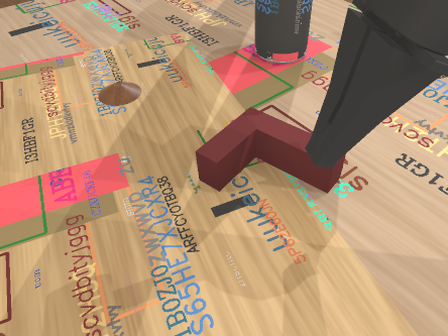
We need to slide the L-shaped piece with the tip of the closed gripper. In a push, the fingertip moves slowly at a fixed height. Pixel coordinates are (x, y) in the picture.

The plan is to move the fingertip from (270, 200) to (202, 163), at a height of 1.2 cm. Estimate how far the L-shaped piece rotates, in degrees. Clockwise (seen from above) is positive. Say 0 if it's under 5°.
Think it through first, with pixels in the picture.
In the picture, it goes mostly left.
The center of mass is at (266, 150).
The push's line passes below the center of mass.
Pushing left, below the center of mass, turns it clockwise.
Answer: 33
